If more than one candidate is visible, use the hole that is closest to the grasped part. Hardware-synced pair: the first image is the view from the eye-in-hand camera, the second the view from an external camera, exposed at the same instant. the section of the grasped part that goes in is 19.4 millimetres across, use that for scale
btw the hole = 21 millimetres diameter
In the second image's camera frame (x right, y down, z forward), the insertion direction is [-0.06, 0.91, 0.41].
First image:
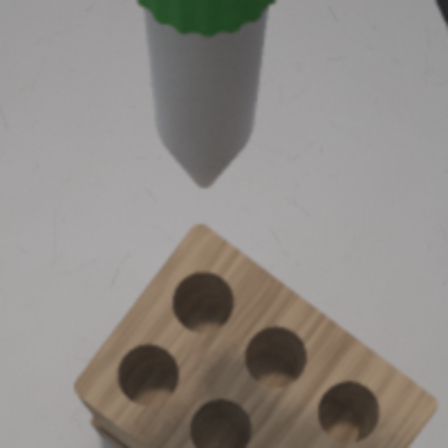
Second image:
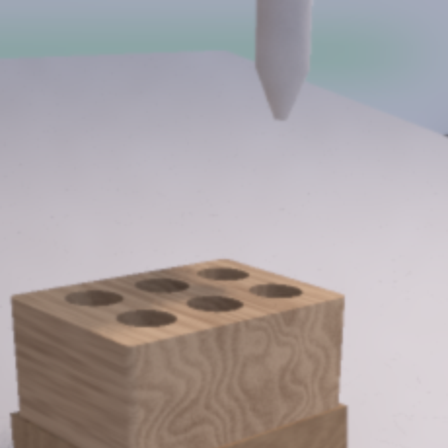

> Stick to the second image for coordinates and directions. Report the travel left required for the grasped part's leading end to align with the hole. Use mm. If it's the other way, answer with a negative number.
-0.2
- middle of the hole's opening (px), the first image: (203, 302)
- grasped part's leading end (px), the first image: (204, 177)
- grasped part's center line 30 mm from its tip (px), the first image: (205, 61)
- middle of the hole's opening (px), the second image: (275, 290)
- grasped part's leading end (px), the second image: (280, 119)
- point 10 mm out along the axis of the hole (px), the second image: (276, 265)
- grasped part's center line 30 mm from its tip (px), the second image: (283, 30)
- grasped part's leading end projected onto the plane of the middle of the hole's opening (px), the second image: (275, 290)
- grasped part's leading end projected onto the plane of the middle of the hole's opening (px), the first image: (203, 303)
